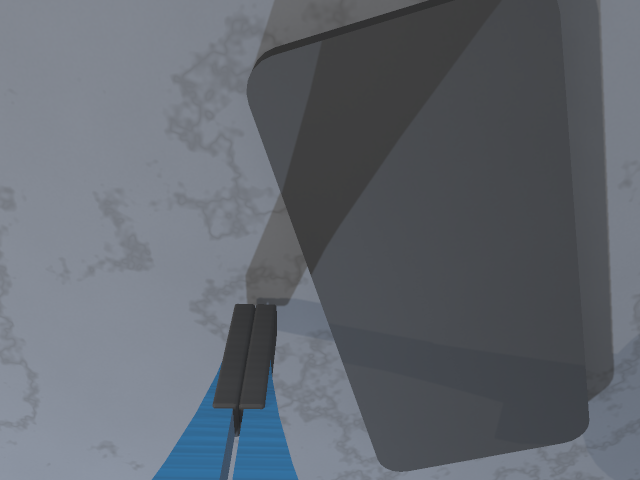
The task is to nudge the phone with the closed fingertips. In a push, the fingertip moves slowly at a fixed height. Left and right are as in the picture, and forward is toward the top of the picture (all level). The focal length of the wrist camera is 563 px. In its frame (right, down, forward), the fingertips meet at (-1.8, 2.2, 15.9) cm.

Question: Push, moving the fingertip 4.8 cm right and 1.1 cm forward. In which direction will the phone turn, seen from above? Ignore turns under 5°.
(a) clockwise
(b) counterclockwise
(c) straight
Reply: c
